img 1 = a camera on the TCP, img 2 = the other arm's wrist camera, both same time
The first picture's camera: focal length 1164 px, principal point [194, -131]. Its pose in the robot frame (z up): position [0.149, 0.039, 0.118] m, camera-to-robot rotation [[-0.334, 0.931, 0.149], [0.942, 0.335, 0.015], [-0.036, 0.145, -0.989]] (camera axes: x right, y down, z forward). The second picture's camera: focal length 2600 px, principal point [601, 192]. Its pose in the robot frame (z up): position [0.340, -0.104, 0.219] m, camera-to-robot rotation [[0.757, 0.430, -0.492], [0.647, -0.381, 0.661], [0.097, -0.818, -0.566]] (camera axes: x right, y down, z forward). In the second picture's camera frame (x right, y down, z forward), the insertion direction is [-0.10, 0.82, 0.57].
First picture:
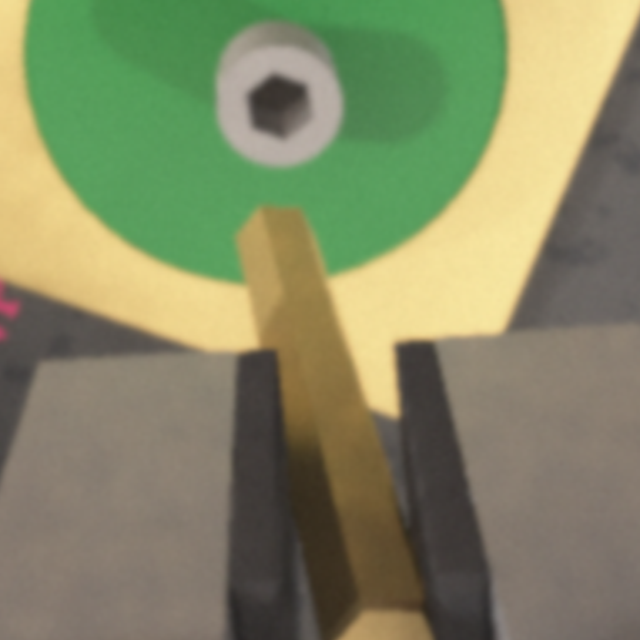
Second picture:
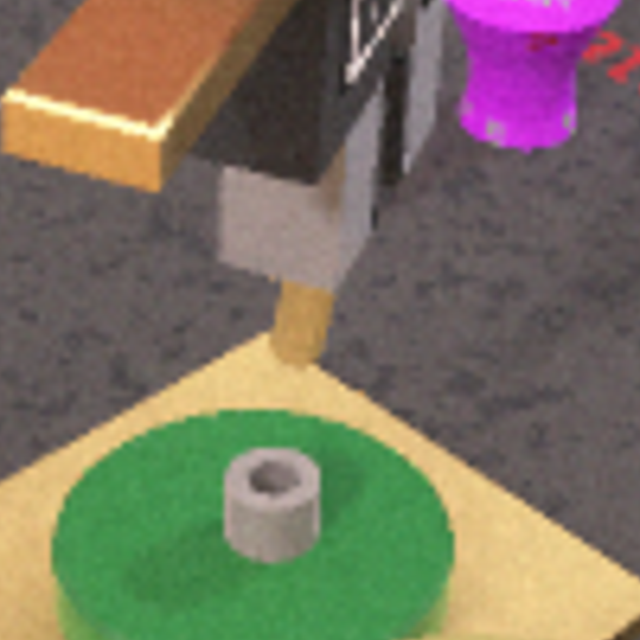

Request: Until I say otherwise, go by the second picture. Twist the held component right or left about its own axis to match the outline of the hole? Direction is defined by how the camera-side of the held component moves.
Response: Left
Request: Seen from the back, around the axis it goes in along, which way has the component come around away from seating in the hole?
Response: Counterclockwise
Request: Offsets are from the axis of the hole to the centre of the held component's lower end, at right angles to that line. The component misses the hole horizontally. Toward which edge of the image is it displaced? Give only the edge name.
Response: right
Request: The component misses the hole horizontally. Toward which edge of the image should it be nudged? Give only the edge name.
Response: left
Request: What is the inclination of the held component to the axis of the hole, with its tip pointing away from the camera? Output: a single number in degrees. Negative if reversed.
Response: -3
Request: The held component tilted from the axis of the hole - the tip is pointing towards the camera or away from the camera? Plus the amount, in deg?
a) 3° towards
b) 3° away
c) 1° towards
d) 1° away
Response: a
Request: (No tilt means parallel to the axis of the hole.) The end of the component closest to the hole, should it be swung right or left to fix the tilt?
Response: It should be swung right.
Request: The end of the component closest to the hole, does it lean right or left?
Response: It leans left.
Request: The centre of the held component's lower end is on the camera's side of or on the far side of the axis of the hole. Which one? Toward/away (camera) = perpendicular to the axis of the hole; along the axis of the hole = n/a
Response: Camera's side
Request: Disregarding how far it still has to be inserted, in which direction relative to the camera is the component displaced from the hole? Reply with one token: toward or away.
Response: toward
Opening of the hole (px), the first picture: [279, 106]
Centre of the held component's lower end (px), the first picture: [275, 235]
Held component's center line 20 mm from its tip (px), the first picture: [329, 441]
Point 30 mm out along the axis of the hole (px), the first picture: [296, 275]
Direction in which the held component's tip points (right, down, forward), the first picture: [-0.08, -0.25, 0.96]
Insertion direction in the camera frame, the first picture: [0.04, -0.15, 0.99]
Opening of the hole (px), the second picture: [273, 478]
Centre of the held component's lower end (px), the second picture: [294, 354]
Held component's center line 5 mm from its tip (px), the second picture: [302, 316]
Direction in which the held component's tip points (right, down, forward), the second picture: [-0.24, 0.84, 0.49]
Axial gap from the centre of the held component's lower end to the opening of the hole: 20 mm
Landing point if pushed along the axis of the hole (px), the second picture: [289, 489]
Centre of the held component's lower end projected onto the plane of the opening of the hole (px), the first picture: [268, 133]
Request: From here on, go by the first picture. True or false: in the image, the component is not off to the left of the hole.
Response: False
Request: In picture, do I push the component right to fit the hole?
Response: Yes
